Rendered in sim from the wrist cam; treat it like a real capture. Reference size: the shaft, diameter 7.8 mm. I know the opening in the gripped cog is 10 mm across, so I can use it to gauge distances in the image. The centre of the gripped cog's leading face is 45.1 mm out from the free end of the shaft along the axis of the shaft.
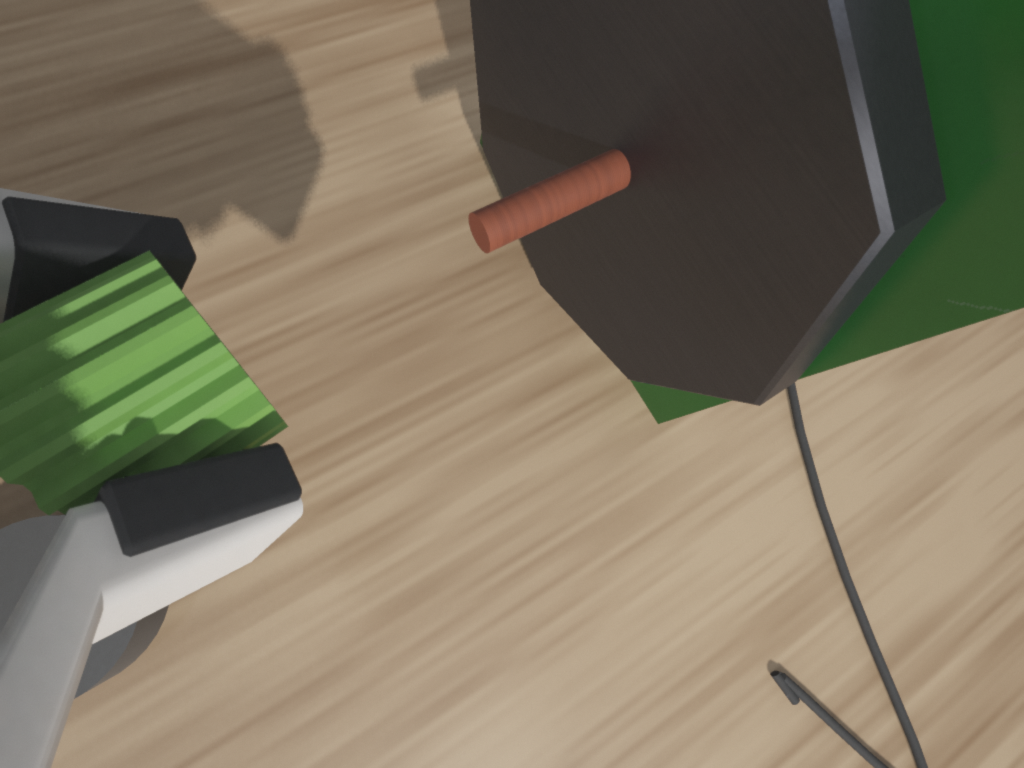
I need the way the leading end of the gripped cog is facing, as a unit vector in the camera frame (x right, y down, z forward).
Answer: [0.73, -0.58, 0.36]

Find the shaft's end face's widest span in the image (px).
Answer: 44

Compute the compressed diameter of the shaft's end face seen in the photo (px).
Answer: 14

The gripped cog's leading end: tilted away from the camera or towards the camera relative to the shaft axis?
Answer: away

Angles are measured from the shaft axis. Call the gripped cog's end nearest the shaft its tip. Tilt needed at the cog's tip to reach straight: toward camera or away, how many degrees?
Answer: Toward, 9°

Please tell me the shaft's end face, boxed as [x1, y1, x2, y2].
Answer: [468, 212, 490, 253]

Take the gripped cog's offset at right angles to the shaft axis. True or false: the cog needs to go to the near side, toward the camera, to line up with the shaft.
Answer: False

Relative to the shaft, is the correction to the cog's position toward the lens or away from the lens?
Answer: Away from the lens

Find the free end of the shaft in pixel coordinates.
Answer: (479, 233)

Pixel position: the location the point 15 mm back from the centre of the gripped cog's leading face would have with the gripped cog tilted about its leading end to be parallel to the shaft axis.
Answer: (113, 394)

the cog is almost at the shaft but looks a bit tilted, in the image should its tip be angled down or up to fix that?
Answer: its tip should be angled down.

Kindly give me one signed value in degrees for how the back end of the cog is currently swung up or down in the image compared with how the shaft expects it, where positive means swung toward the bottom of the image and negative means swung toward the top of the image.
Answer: +6°

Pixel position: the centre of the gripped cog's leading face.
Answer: (223, 344)

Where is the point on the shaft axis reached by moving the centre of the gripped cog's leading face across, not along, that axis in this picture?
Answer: (236, 345)

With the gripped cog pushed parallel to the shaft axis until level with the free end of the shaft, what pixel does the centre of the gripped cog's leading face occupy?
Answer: (493, 220)

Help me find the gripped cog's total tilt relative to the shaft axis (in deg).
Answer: 11
